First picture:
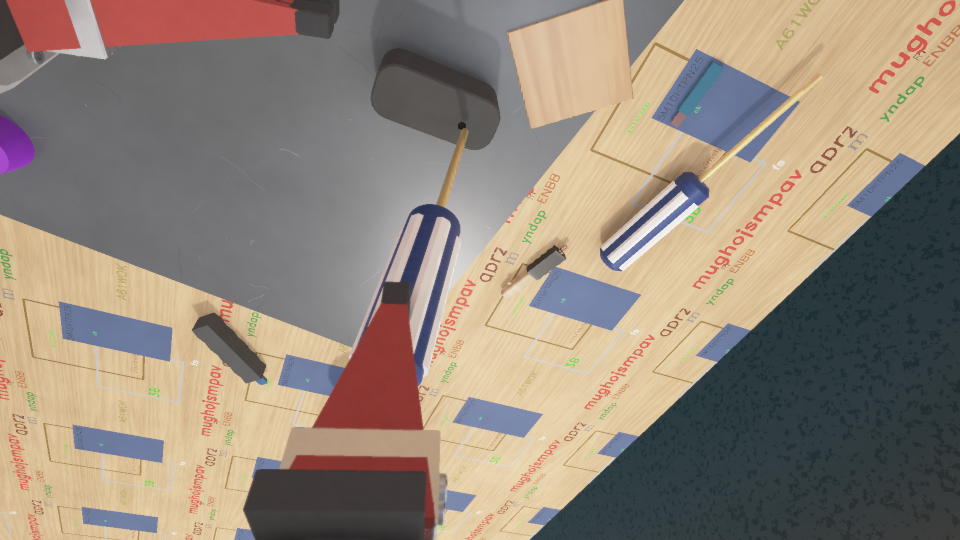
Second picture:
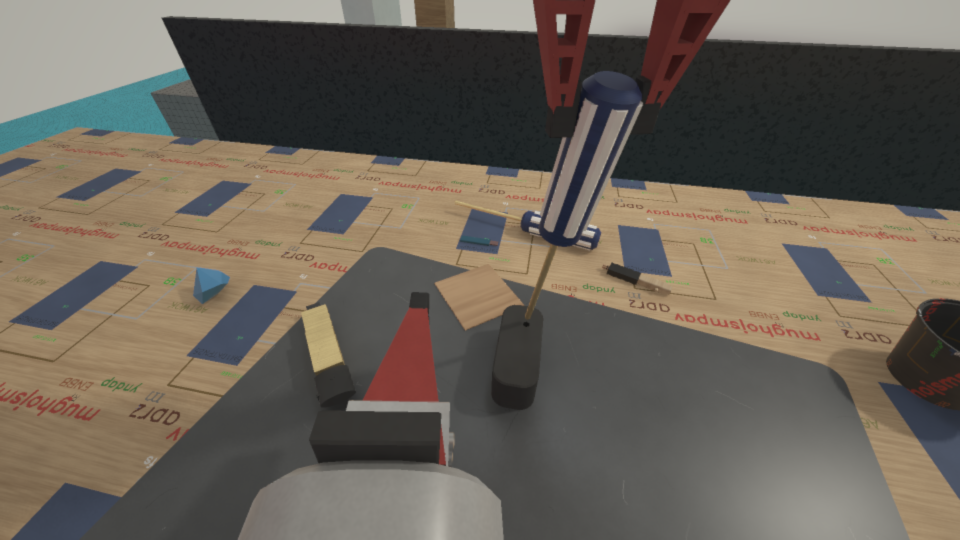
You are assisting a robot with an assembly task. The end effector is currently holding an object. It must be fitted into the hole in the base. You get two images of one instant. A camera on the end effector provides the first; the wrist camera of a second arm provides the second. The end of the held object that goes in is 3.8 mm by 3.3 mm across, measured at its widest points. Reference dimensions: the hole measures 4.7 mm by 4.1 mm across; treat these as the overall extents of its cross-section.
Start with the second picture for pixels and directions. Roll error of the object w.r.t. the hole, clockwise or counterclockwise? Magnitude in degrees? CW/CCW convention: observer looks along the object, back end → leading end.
Hard to tell from this view: somewhere between 0° and 32° counterclockwise. A closer look or another angle would help.
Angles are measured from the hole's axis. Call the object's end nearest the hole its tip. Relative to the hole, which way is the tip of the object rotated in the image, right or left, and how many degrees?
Left, 7 degrees
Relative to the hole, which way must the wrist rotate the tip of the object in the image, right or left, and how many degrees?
Right, 7 degrees
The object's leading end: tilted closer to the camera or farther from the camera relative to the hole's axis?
farther
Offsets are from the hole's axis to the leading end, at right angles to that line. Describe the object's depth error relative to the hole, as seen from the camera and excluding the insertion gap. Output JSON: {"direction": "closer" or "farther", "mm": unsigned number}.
{"direction": "farther", "mm": 2}
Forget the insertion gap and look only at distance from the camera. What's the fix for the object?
Move it toward the camera.
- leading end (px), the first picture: (465, 131)
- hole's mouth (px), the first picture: (461, 125)
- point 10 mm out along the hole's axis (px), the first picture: (462, 134)
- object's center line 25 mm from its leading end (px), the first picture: (456, 156)
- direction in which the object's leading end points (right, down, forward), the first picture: [0.13, -0.67, 0.73]
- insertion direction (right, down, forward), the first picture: [-0.04, -0.63, 0.78]
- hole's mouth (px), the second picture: (526, 324)
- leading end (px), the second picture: (527, 317)
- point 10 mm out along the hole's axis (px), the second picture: (527, 313)
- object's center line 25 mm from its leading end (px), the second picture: (535, 294)
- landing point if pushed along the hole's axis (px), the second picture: (526, 322)
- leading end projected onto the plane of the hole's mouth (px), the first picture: (464, 127)
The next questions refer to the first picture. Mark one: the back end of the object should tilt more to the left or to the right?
right
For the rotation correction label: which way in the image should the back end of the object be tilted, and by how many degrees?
Right, 10°
